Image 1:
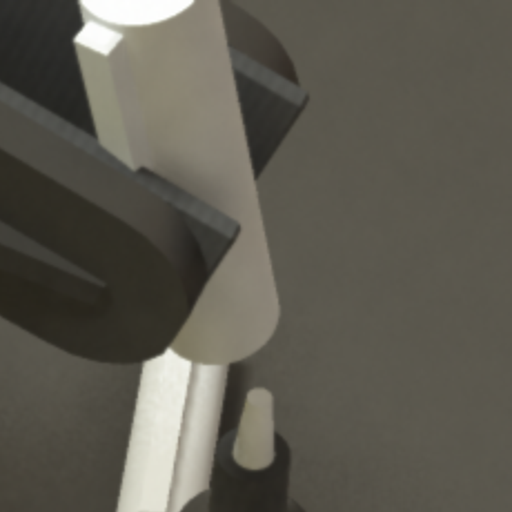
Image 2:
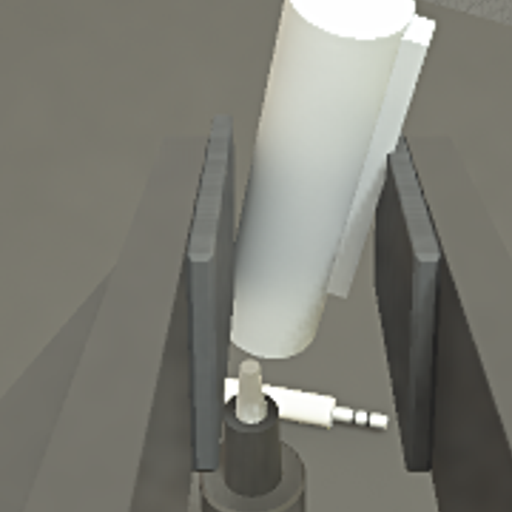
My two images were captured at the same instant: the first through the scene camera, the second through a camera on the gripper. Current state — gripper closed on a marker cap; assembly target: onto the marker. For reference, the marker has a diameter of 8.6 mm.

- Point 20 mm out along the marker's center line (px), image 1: (274, 260)
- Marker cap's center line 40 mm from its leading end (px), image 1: (160, 50)
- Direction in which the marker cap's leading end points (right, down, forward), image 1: [0.18, 0.52, 0.83]
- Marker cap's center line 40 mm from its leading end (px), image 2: (330, 78)
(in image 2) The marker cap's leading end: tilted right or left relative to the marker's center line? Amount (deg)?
Left, 9 degrees
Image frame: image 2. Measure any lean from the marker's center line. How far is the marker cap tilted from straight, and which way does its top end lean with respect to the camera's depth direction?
9 degrees, top end toward the camera
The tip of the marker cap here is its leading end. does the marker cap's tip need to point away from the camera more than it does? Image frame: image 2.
no
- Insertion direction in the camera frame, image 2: [0.00, 0.77, 0.64]
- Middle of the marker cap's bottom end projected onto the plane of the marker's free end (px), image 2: (269, 390)
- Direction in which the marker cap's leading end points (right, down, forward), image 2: [-0.16, 0.65, 0.74]
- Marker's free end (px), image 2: (249, 366)
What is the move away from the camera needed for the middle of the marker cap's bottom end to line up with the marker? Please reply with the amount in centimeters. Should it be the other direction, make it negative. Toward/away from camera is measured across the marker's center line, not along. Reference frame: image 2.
0.43
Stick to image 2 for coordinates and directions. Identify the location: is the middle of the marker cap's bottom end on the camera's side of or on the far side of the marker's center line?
Camera's side
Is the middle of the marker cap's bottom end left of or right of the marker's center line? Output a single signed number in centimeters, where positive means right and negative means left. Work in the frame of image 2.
0.25
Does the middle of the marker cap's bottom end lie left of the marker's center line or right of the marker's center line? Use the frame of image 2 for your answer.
Right
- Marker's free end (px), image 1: (259, 397)
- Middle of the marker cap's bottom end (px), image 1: (219, 317)
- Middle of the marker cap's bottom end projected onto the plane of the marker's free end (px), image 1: (211, 403)
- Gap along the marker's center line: 1.27 cm
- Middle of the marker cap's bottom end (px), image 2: (268, 319)
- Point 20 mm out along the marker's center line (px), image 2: (246, 252)
